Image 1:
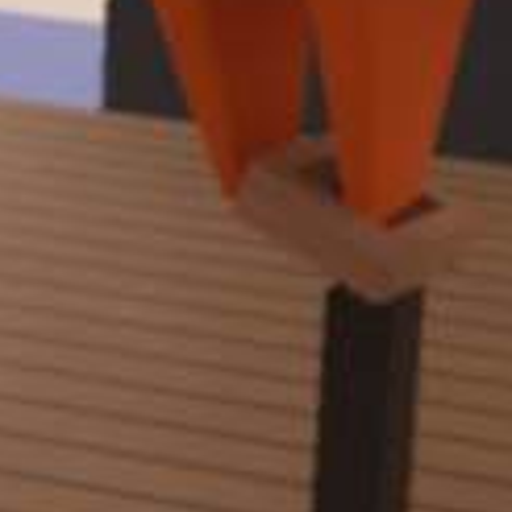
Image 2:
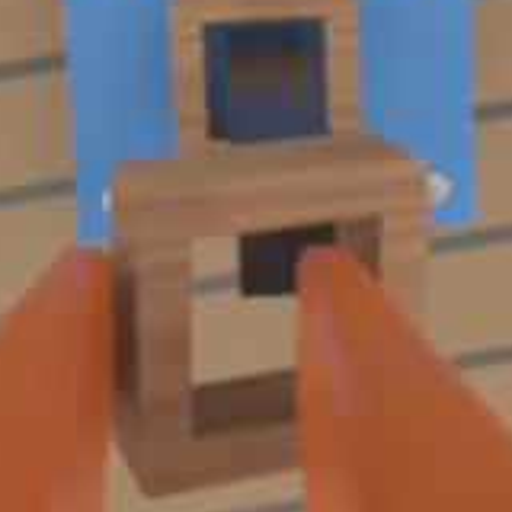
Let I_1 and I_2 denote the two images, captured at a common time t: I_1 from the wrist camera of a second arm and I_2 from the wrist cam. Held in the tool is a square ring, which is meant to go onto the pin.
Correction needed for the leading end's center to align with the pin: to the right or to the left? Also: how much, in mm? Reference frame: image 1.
Right, 4.0 mm
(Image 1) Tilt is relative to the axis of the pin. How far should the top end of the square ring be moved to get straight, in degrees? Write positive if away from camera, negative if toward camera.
+8.7°
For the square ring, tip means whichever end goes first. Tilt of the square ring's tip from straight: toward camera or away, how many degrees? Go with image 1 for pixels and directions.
Away, 8.7°
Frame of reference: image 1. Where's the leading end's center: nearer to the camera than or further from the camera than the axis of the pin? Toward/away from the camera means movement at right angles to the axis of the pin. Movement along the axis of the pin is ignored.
Further
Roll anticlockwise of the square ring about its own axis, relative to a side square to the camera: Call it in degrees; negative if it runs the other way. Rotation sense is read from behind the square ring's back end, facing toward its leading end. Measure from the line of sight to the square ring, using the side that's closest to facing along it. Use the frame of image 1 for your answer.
-21.3
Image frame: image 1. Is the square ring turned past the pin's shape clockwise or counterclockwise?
clockwise
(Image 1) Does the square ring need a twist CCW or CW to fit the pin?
It needs a 2.7° twist CCW.
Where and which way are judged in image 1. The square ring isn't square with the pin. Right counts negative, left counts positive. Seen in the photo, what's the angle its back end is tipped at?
-17.6°
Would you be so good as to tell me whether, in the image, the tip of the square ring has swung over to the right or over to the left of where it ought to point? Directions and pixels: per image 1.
It has swung 17.6° over to the left.
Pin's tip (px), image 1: (375, 286)
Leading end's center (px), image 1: (346, 241)
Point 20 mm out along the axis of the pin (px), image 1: (386, 129)
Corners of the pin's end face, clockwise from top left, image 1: (324, 288), (358, 271), (425, 284), (394, 302)
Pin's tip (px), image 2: (294, 242)
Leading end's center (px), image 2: (249, 284)
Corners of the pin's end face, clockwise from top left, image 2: (235, 190), (349, 185), (352, 293), (240, 298)
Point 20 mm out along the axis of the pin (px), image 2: (315, 360)
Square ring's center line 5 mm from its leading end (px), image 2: (274, 310)
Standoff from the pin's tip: 5.4 mm
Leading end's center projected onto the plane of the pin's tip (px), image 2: (247, 256)
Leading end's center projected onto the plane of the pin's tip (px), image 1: (343, 282)
